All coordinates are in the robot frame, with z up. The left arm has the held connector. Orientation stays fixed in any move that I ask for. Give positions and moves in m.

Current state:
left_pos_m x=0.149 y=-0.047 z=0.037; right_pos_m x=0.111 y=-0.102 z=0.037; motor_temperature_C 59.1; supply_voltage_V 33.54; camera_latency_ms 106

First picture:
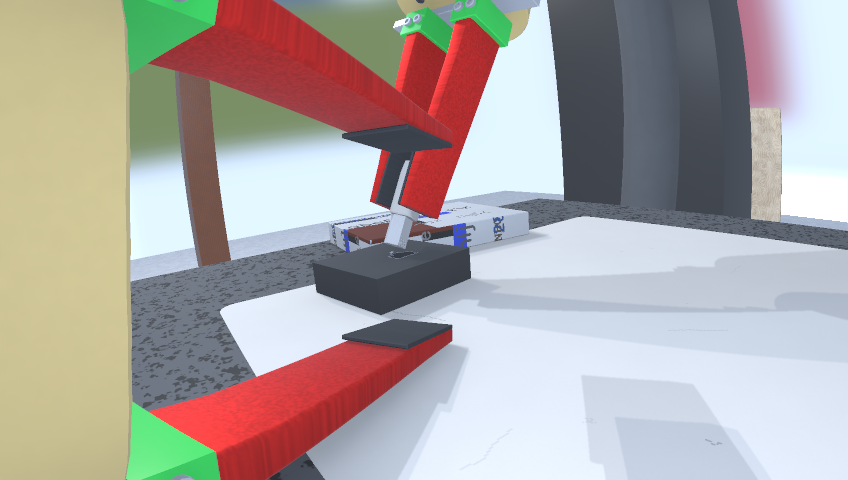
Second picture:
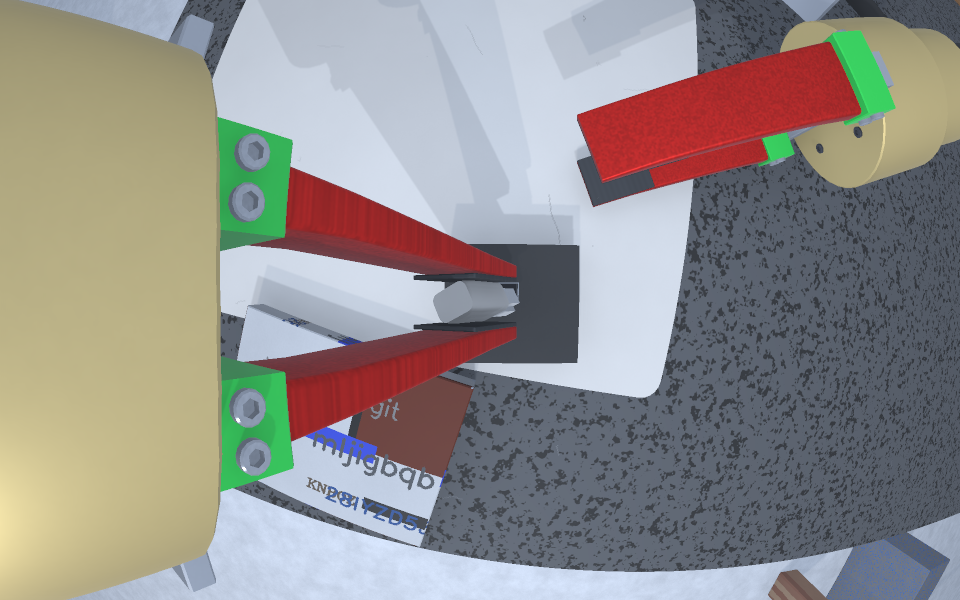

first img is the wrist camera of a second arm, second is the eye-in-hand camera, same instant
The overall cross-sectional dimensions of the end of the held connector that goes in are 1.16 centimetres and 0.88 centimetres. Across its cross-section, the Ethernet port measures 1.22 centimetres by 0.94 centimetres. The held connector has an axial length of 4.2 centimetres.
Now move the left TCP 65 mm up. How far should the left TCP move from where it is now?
x=0.000 y=0.000 z=0.065
